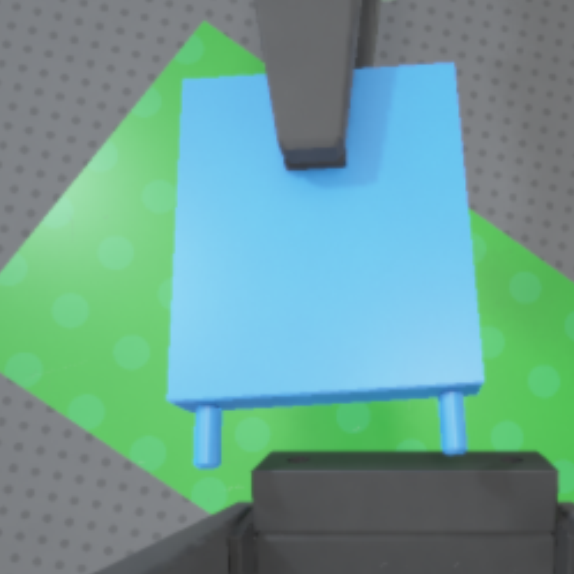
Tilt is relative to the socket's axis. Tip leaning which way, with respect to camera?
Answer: Toward the camera.

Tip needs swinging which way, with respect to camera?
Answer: Away from the camera.

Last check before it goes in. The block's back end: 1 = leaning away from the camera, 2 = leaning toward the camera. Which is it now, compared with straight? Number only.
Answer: 1

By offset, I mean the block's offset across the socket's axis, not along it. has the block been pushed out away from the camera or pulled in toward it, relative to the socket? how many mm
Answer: pulled in toward the camera, 13.2 mm

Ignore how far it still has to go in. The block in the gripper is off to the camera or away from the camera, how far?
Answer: To the camera, 13.2 mm.

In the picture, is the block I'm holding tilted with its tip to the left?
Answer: No

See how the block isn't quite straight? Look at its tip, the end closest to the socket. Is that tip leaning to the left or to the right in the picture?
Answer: Right

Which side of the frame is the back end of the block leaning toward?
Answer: Left

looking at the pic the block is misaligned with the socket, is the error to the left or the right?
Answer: to the left

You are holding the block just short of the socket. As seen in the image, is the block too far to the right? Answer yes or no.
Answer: No
